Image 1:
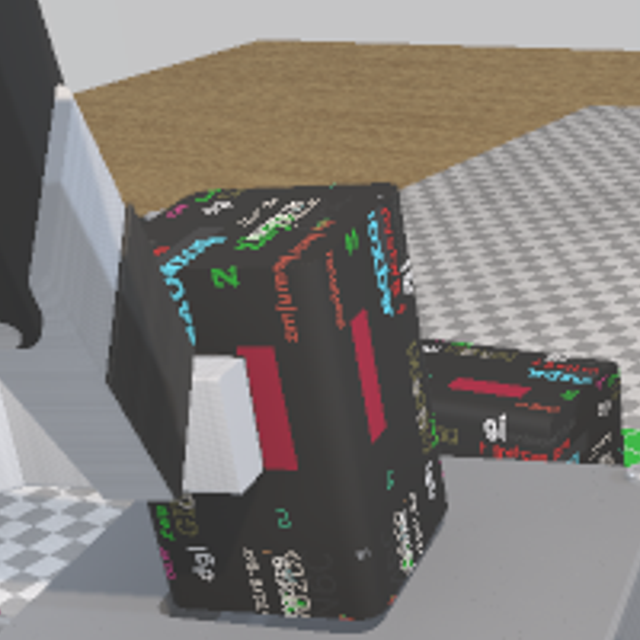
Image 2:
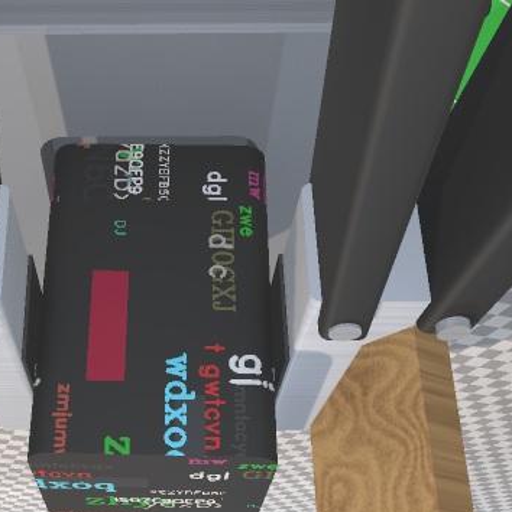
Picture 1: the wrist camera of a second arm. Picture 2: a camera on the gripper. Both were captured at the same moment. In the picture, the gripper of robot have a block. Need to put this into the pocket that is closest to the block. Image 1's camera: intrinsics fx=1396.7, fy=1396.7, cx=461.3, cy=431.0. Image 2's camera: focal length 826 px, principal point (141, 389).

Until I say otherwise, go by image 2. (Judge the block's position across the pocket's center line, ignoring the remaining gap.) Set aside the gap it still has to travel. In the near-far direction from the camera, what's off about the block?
It's too far from the camera.
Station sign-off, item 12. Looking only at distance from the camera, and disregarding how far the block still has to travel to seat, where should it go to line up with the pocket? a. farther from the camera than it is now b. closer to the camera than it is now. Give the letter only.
b
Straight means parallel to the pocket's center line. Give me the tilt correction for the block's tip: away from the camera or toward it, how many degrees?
Toward the camera, 2°
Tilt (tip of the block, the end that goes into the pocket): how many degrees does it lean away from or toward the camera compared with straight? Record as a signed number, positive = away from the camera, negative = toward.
2°
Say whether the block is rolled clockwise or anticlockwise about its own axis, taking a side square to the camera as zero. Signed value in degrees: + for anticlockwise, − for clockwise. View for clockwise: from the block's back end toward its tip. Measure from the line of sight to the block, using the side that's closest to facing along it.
1
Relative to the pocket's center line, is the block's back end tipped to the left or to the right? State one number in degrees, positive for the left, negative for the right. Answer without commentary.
1
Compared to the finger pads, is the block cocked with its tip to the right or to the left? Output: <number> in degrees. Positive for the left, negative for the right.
-1
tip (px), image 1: (314, 551)
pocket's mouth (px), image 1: (306, 562)
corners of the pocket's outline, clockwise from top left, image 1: (251, 500), (451, 513), (373, 636), (148, 615)
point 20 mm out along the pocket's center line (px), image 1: (290, 464)
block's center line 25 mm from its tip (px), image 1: (289, 429)
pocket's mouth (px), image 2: (149, 203)
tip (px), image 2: (159, 210)
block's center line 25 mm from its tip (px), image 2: (156, 312)
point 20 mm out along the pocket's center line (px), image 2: (149, 285)
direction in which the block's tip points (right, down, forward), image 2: [0.03, -0.91, 0.41]
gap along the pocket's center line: 1 mm
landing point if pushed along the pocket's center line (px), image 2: (159, 205)
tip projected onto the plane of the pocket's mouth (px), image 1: (315, 556)
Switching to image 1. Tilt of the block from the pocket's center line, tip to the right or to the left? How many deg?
2° right
